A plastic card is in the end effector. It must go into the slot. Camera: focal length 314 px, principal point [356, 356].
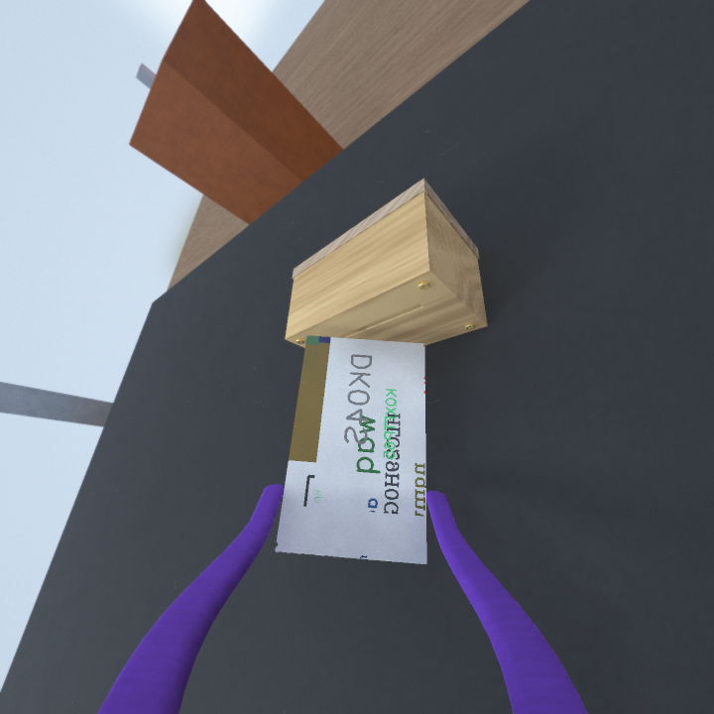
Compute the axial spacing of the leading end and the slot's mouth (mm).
5 mm
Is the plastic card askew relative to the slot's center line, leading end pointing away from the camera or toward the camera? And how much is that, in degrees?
Toward, 1.5°
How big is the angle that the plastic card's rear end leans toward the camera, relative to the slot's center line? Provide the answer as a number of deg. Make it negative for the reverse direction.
-1.5
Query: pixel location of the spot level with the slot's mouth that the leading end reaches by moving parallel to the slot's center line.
[365, 330]
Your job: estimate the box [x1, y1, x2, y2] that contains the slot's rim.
[325, 304, 422, 344]
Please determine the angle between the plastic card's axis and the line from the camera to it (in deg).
64.5°
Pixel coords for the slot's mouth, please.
[368, 327]
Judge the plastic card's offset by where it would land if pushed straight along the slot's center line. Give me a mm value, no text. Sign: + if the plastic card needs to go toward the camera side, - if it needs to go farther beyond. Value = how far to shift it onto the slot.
3
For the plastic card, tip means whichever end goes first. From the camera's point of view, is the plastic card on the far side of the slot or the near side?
The far side
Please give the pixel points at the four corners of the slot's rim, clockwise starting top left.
[325, 342], [418, 304], [422, 307], [328, 344]
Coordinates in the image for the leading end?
[365, 339]
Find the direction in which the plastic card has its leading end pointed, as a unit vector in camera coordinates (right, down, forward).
[0.07, -0.92, 0.38]
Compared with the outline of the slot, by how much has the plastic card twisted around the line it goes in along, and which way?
Clockwise, 42.9°.
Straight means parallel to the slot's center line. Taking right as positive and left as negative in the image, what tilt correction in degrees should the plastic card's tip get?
-2.1°
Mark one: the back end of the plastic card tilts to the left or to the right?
left
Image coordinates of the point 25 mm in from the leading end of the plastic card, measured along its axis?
[362, 392]
